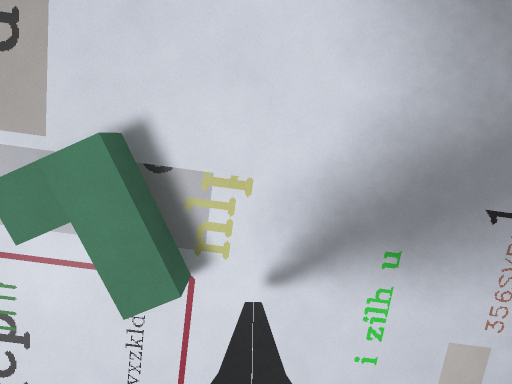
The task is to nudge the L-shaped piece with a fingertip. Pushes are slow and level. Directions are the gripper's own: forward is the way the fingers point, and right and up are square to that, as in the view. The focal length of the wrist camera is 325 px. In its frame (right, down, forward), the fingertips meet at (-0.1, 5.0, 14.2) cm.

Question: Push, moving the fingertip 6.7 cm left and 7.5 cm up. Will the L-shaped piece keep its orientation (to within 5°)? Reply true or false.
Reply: false

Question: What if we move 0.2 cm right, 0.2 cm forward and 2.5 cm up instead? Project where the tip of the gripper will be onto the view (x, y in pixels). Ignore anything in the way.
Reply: (258, 251)

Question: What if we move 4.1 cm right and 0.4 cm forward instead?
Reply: (345, 303)

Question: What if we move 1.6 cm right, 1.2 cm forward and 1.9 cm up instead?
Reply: (287, 256)
